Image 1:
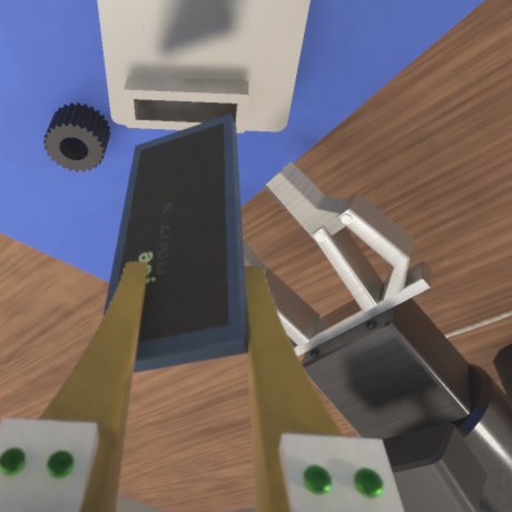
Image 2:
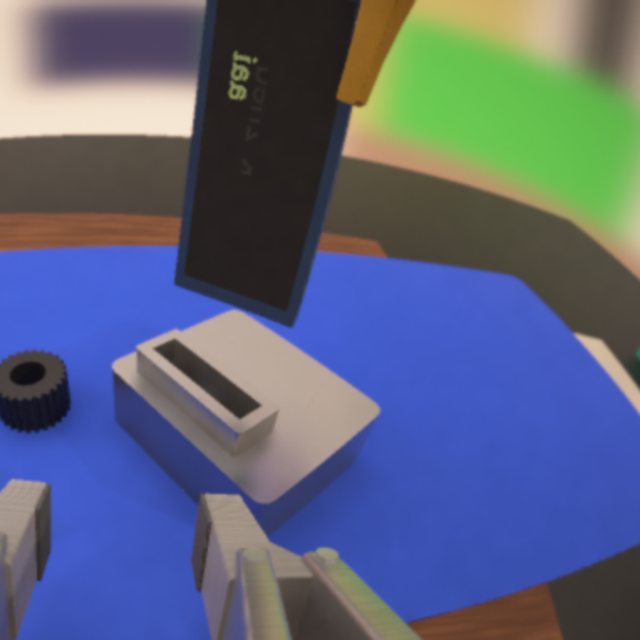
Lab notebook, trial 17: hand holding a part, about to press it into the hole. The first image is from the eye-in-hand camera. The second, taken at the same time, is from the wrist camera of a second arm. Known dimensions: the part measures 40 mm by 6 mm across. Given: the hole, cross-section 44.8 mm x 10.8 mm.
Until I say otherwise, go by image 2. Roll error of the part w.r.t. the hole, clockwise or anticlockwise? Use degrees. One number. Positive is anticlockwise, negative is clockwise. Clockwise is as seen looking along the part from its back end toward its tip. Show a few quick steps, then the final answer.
Across its tip, its midline runs from [178, 282] to [293, 324]
Matched to the hole, that would run from [193, 275] to [281, 334]
So it's rolled about 23° anticlockwise
=> +23

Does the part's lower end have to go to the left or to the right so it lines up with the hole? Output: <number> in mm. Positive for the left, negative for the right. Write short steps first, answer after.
Tip at [234, 302], hole at [204, 375]
Gap along the axis ≈ 27.4 mm
Pushed straight in, it lands at [224, 369]
Its miss has a component of 19.1 px to the right
Scale that way ≈ 2.9 px/mm
Offset = 19.1 / 2.9 = 6.6 mm
=> +6.6

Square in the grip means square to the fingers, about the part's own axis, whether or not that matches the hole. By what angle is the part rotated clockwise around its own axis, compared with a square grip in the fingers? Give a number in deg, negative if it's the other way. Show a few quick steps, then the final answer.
Across its tip, its midline runs from [178, 282] to [293, 324]
Square in the fingers, that would run from [193, 275] to [281, 334]
So it's rolled about 23° anticlockwise
=> -23

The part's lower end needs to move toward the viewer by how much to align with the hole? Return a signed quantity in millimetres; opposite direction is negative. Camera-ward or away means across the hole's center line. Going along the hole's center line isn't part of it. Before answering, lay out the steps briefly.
Image 2: tip at [234, 302], hole at [204, 375]
Image 1: tip at [184, 135], hole at [185, 111]
Let g be the gap along the axis, d the offset away from image 2's camera, and s the offset to the right in image 2
s ≈ 6.6 mm
In image 2 it looks 23.9 mm out along the axis: 0.77 g + 0.64 d - 0.02 s = 23.9
In image 1 it looks 9.0 mm out along the axis: 0.57 g - 0.55 d - 0.61 s = 9.0
Solving: g = 27.3 mm, d = 4.7 mm
=> +4.7

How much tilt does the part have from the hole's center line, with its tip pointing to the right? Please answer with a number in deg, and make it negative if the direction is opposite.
-3

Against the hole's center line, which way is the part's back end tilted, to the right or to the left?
Right

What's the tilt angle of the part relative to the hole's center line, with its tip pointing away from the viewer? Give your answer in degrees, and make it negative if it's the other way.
-1
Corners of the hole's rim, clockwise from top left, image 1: [133, 99], [237, 103], [235, 124], [135, 119]
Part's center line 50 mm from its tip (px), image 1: [178, 225]
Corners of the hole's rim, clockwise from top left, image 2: [152, 348], [175, 338], [262, 405], [239, 419]
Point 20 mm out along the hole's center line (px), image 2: [210, 326]
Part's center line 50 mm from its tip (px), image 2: [264, 146]
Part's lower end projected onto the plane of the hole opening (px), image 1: [189, 96]
